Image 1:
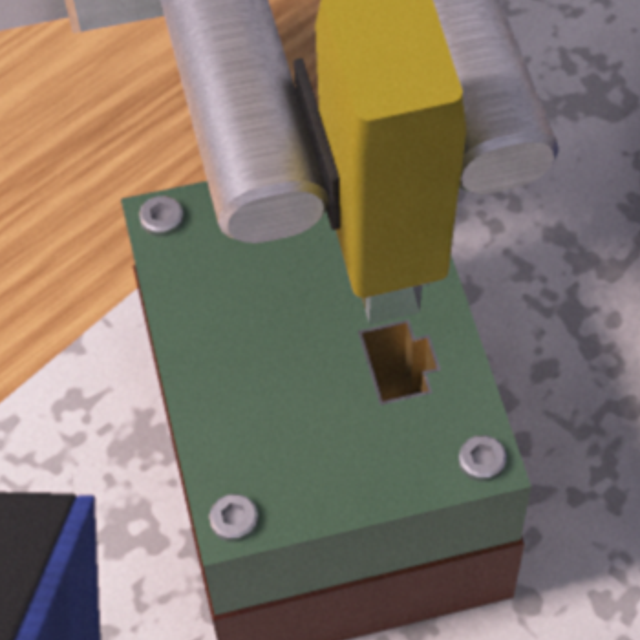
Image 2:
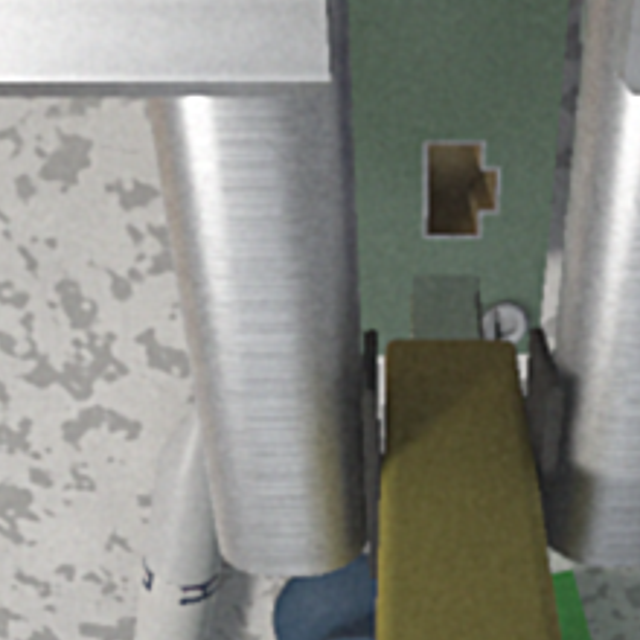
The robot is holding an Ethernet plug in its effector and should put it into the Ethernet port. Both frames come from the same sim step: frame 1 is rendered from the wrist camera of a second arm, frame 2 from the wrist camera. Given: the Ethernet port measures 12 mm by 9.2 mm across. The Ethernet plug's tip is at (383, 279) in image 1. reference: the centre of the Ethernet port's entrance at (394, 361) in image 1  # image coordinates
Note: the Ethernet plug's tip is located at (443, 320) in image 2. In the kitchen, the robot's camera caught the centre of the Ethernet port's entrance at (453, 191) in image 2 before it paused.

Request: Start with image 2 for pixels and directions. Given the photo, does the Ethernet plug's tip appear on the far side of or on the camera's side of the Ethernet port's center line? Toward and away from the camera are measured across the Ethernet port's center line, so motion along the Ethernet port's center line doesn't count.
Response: Far side
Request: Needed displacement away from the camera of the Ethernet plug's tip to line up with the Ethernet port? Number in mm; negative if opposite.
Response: -3.7
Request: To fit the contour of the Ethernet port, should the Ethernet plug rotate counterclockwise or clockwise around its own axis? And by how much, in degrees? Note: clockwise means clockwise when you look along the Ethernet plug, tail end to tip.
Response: 0.0°
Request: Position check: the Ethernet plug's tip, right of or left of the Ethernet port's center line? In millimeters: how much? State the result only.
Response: Left, 3.9 mm
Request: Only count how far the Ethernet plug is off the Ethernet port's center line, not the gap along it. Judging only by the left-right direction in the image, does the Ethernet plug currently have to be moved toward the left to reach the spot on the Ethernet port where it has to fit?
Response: No
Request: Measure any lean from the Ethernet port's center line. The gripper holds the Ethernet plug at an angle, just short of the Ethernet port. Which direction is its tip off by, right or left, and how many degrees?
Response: Right, 3.2 degrees
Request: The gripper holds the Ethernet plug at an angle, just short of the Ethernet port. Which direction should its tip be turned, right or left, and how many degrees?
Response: Left, 3.2 degrees
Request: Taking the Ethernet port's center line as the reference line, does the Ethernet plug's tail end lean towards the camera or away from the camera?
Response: Away
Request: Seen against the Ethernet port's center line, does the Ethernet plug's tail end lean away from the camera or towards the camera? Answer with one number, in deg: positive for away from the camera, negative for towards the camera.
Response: +7.8
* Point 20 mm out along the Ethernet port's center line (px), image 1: (396, 287)
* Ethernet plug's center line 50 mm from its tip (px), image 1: (390, 70)
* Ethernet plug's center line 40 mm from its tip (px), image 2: (460, 625)
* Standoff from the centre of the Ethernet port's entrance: 29.9 mm
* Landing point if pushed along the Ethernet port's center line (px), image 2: (429, 223)
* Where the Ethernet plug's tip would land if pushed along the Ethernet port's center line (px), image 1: (381, 392)
